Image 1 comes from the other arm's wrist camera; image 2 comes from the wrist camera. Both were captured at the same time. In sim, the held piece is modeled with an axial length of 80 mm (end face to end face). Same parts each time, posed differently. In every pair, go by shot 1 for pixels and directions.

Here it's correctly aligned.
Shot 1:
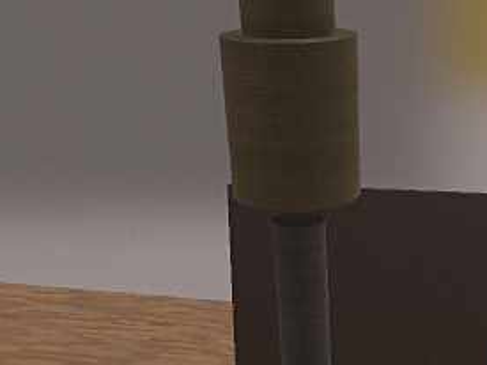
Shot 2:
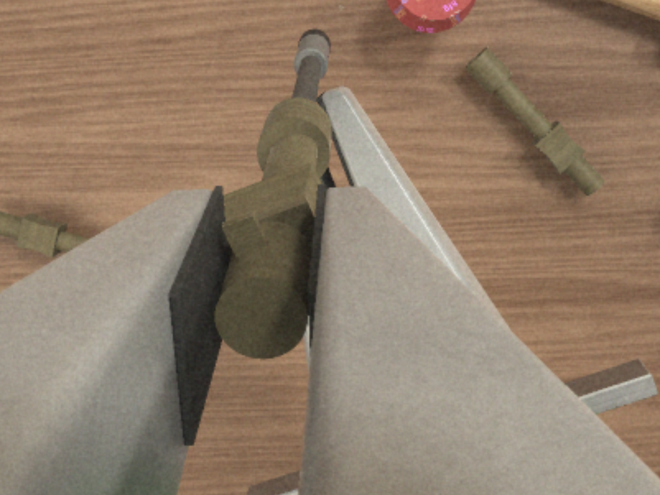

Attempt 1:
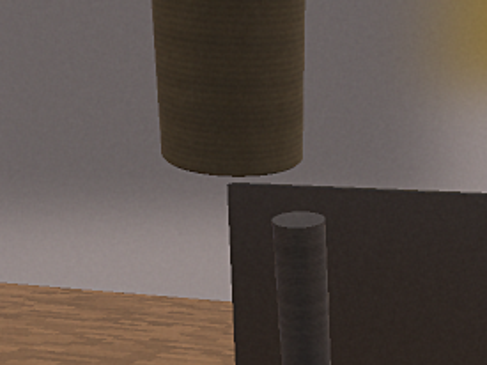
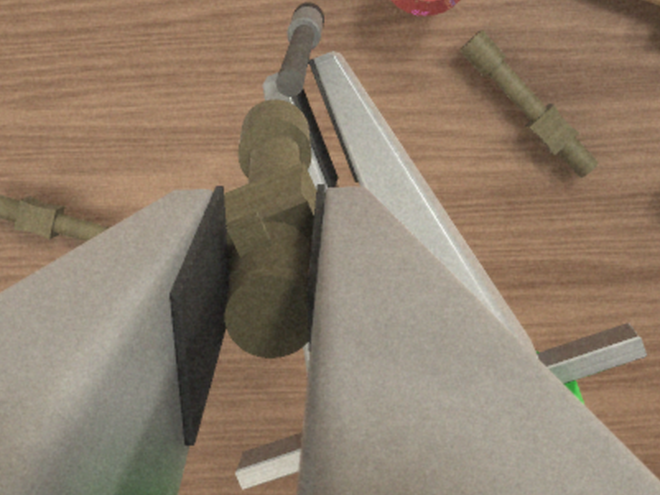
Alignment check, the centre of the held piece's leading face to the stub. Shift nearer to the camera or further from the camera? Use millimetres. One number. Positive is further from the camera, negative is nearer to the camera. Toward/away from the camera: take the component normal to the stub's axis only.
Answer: 6
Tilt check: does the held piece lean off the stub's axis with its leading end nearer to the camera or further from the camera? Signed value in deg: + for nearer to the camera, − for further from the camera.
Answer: -2
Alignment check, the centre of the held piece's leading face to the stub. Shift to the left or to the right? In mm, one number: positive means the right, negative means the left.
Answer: 6
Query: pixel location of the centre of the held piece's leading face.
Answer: (233, 157)
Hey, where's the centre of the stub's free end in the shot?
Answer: (298, 219)
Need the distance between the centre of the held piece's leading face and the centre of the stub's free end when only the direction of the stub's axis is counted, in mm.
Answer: 8

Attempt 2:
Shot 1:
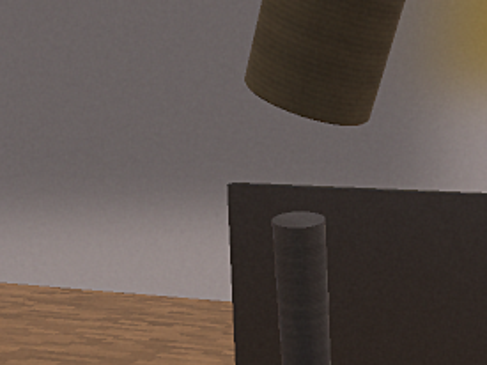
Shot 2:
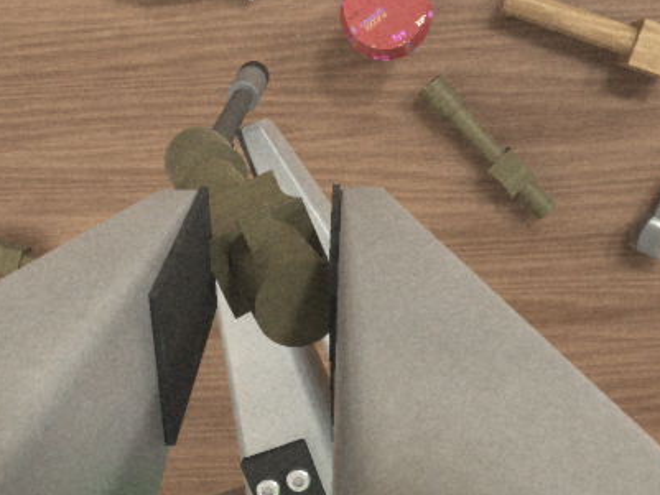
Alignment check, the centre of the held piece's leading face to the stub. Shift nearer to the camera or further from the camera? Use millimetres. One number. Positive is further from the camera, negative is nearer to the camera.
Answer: -3
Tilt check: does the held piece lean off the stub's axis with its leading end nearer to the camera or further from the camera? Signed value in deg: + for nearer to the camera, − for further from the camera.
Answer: -5
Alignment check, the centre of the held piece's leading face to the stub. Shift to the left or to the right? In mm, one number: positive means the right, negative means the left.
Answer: -2
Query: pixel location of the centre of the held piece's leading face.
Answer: (307, 100)
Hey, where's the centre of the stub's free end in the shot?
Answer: (298, 219)
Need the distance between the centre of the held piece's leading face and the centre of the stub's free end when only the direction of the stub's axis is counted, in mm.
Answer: 12
